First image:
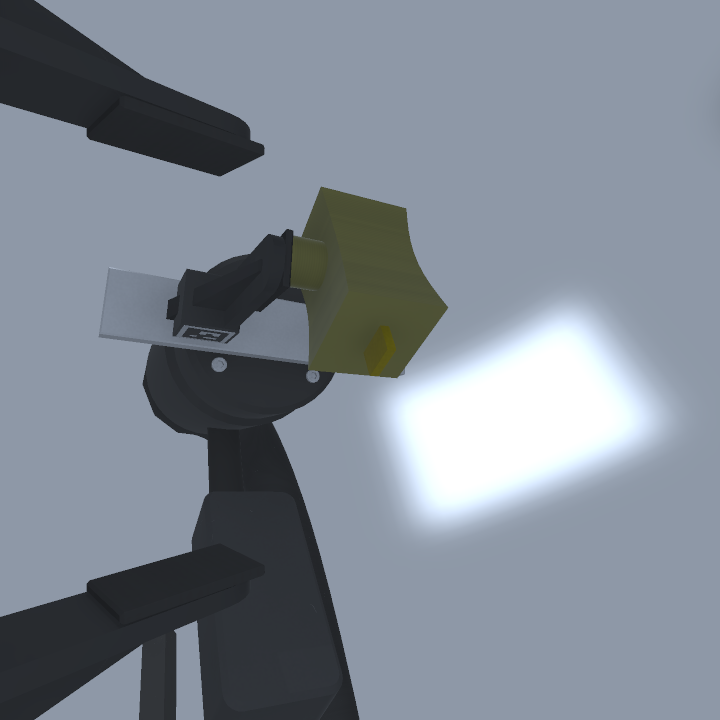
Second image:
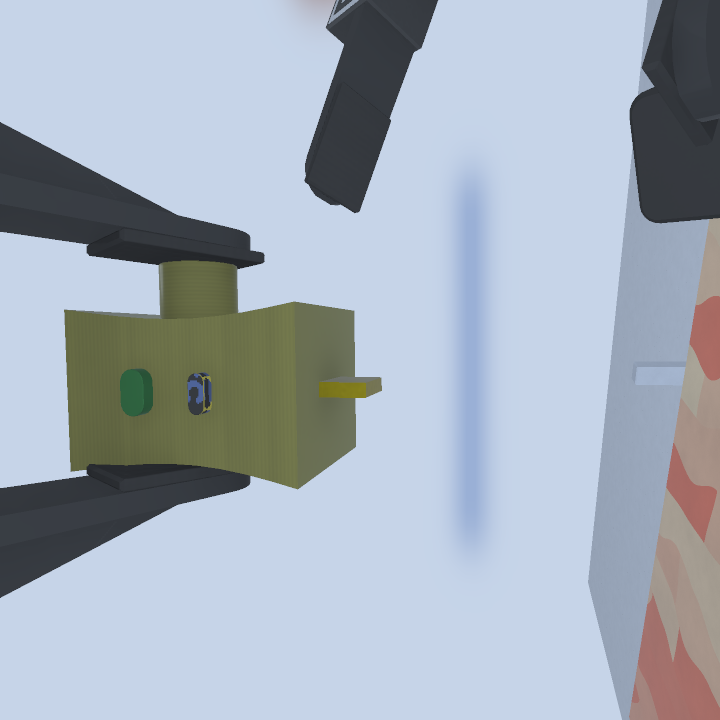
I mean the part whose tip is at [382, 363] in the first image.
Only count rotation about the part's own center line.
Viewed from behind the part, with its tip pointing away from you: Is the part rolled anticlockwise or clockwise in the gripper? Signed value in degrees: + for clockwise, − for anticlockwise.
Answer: 2.7
